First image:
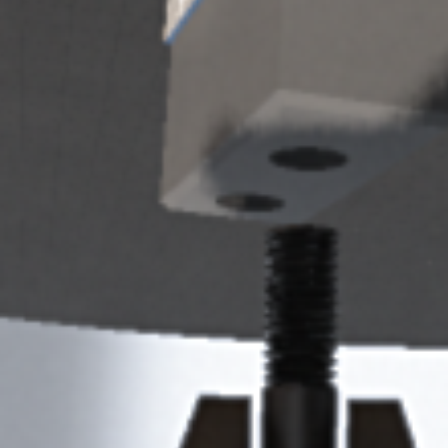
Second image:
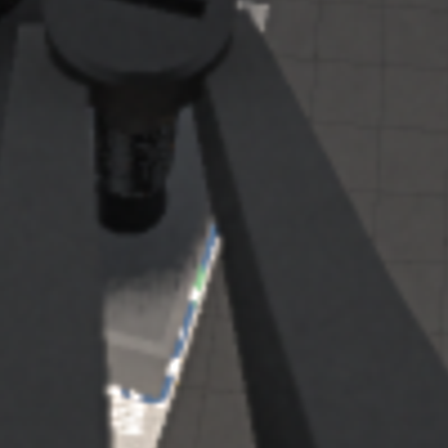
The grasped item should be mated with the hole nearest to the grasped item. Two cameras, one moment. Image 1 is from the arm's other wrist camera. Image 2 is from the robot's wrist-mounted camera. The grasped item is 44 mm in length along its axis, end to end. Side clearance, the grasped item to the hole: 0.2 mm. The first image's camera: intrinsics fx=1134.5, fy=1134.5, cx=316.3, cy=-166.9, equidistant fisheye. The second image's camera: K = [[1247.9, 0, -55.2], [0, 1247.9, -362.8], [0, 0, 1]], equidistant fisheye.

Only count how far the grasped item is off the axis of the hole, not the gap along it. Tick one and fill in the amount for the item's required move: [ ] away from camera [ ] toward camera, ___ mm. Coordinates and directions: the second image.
Toward camera, 1.3 mm
